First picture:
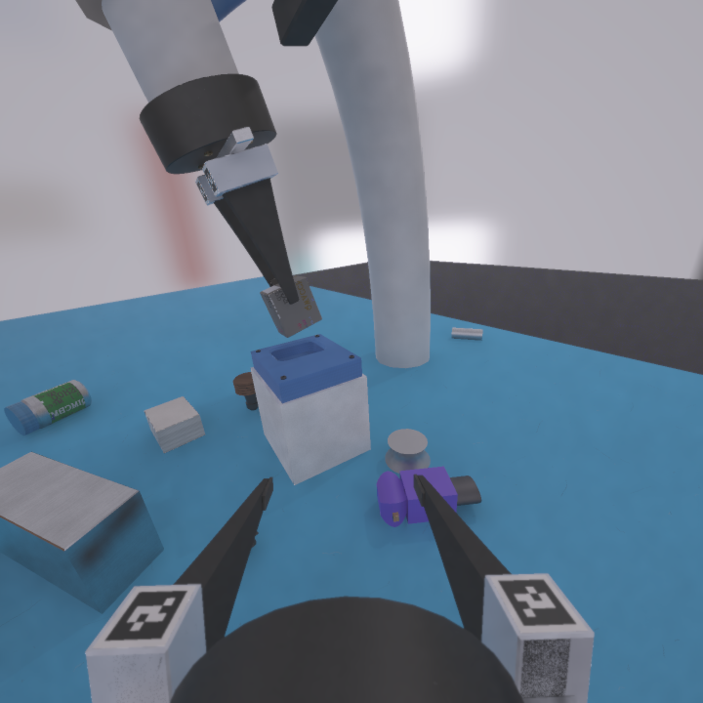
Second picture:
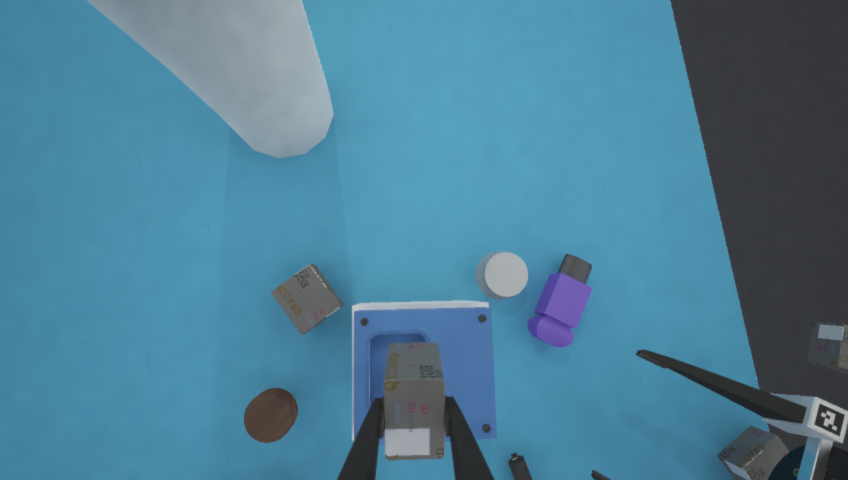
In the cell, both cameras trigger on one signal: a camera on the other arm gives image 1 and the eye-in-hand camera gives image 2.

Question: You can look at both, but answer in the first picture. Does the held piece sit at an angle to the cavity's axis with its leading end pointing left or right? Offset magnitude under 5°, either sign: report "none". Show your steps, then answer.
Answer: Leading end at [300, 325]
10 mm back along its center line: [295, 315]
If it were straight, that would be at [298, 314]
The difference has a component of 3.2 px left
At about 1.24 px/mm, that's 3.2 / 1.24 = 2.6 mm
Its rear end leans asin(2.6 / 10) = 15° that way, so its leading end points right
So: right
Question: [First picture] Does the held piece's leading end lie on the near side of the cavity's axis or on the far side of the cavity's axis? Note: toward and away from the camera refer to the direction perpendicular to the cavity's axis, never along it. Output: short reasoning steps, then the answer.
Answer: Leading end at [300, 325], cavity at [297, 349]
Gap along the axis ≈ 22.4 mm
Pushed straight in, it lands at [303, 350]
Its miss has a component of 2.3 px to the near side
Scale that way ≈ 0.42 px/mm
Offset = 2.3 / 0.42 = 5.5 mm
So: near side
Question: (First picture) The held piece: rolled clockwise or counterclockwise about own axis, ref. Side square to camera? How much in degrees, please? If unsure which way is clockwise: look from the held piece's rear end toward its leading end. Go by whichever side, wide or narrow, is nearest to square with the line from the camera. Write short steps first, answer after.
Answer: Across its leading end, its midline runs from [282, 335] to [317, 316]
Square to the camera, that would run from [281, 333] to [319, 318]
So it's rolled about 15° counterclockwise
So: counterclockwise, 15°
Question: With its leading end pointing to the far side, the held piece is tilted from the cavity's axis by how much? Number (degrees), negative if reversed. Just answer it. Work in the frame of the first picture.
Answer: 2
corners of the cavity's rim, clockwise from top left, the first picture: [268, 349], [311, 338], [326, 348], [280, 361]
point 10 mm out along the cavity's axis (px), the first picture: [295, 338]
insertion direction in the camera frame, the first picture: [0.07, 0.92, 0.39]
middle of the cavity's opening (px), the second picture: [398, 374]
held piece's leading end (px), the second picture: [414, 376]
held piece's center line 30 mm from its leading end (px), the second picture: [414, 410]
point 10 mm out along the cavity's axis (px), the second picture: [398, 377]
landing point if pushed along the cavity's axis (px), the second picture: [411, 367]
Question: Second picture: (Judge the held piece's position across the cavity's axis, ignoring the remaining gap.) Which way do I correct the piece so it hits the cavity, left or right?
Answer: left
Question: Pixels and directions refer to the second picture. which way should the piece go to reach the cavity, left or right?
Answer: left
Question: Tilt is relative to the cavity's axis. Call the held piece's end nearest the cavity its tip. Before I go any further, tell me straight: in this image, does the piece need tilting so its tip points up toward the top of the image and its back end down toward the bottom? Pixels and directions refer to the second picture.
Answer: No
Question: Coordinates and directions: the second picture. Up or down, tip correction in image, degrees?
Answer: Down 15°
